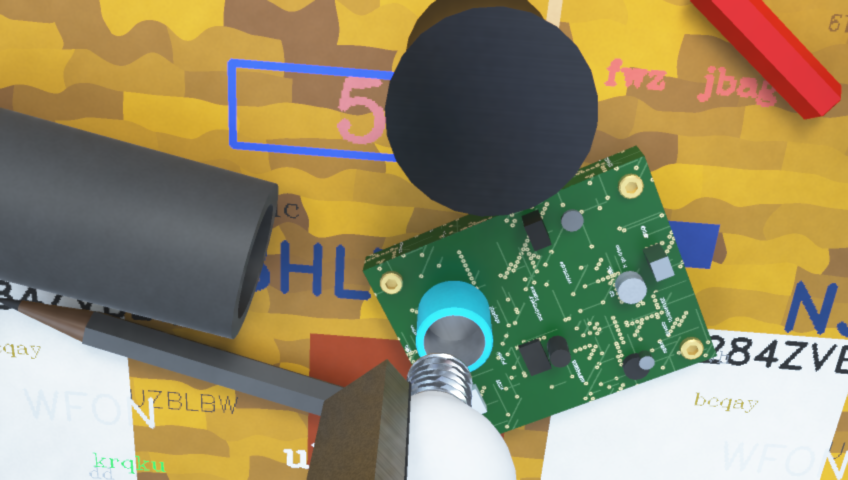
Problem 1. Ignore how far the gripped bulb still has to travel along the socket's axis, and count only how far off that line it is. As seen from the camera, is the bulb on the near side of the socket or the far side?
near

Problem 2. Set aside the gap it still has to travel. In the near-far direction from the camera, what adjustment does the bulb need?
Move it farther from the camera.

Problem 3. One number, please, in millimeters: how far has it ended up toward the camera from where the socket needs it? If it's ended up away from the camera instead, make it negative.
+5.2 mm

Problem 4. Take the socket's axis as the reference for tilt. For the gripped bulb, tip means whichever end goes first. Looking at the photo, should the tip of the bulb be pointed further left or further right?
It should be pointed further left.

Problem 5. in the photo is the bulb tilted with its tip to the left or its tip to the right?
right

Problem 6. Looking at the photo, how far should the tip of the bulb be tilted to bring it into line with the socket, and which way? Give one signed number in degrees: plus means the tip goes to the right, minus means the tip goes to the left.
-4°

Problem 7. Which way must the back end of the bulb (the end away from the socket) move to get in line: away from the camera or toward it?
Toward it

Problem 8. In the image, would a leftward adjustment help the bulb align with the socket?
No

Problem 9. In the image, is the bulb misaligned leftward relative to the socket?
Yes
